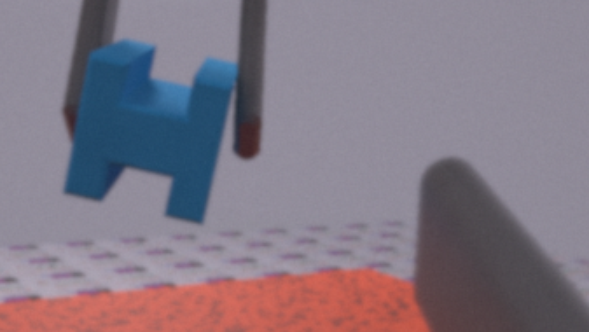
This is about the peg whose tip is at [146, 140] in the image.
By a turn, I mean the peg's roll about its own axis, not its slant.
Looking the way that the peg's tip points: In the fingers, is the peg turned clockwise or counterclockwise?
Counterclockwise
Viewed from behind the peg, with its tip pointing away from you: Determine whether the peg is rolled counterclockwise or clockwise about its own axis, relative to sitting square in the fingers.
Counterclockwise
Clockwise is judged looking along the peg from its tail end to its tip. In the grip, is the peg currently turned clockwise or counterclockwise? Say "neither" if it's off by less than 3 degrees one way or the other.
Counterclockwise
